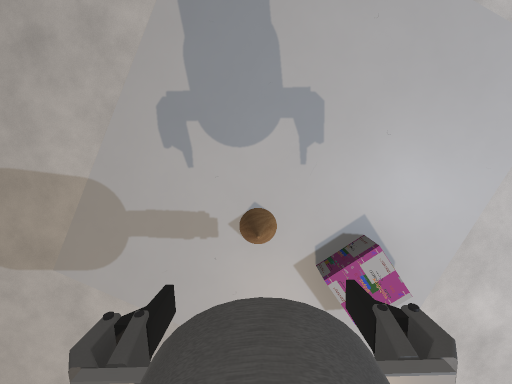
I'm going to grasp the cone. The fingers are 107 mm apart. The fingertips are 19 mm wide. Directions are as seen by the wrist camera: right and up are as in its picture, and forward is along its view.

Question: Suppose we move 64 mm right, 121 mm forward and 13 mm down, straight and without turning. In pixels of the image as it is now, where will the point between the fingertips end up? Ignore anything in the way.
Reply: [313, 259]

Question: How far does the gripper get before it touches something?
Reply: About 95 mm
